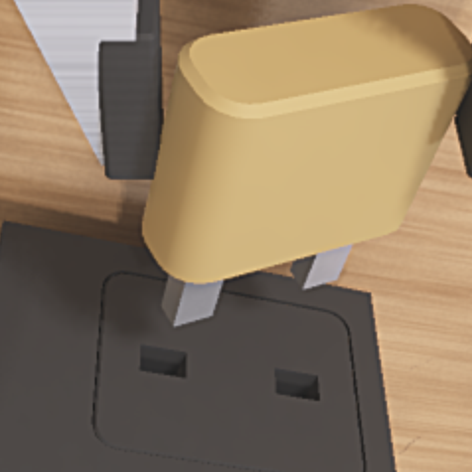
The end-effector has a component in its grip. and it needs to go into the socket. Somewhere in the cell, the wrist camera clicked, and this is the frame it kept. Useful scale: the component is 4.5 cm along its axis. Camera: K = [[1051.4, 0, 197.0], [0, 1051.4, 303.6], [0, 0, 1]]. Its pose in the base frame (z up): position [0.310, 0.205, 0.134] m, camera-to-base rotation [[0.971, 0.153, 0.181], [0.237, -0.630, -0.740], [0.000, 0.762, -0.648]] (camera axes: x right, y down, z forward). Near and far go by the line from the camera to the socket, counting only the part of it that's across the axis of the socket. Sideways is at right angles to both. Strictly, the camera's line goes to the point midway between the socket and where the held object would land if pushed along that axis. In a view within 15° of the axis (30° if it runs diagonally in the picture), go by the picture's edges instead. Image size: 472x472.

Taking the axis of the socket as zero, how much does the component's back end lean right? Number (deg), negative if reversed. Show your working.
Leading end at [251, 294]
30 mm back along its center line: [304, 144]
If it were straight, that would be at [325, 146]
The difference has a component of 19.4 px left
At about 7.86 px/mm, that's 19.4 / 7.86 = 2.5 mm
Its back end leans asin(2.5 / 30) = 5° that way, so its leading end points right
Answer: -5
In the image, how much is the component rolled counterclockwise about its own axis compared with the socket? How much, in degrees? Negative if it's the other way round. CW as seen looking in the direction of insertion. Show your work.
Across its leading end, its midline runs from [166, 318] to [329, 272]
Matched to the socket, that would run from [156, 282] to [342, 306]
So it's rolled about 27° counterclockwise
Answer: 27
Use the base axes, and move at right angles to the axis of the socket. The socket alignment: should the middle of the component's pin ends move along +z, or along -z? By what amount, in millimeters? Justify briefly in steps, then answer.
Move right ≈ 2.8 mm, along [0.92, -0.04, 0.38]
Move to the far side ≈ -2.8 mm, along [0.38, -0.02, -0.92]
z: 2.8 × 0.38 + -2.8 × -0.92 = 3.6 mm
Answer: 3.6 mm +z
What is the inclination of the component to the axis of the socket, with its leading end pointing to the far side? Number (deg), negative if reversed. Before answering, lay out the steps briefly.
If it were straight, the component would be seen about 45° from end-on
It's seen about 42° from end-on
Its back end leans 45 - 42 = 3° to the near side, so its leading end points to the far side
Answer: 3
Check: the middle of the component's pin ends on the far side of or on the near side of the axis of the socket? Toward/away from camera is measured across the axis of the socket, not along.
far side
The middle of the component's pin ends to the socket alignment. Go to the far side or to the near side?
near side
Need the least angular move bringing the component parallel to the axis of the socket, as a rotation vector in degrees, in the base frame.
[-1, 0, -5]
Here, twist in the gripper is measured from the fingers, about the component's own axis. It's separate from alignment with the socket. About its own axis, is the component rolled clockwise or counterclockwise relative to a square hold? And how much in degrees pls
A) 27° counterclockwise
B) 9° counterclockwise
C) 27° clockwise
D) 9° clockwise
A
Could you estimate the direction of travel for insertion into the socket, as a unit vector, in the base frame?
[-0.04, -1.00, 0.00]
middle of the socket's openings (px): [231, 373]
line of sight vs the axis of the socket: 40°
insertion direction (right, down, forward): [-0.28, 0.62, 0.73]
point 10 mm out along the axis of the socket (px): [251, 334]
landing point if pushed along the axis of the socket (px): [221, 353]
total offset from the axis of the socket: 3.9 mm
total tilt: 5°
